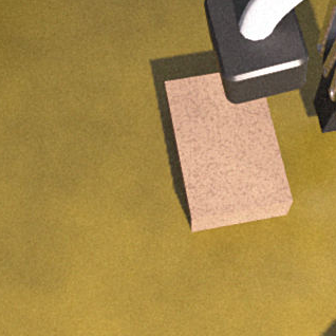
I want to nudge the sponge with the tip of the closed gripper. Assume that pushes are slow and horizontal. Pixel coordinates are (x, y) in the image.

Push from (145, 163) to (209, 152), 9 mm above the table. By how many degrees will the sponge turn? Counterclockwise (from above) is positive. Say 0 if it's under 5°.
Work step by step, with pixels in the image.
In the image, it goes mostly right.
The center of mass is at (225, 147).
The push's line passes through the center of mass.
Pushing right, through the center of mass, slides it with almost no turn.
Answer: 0
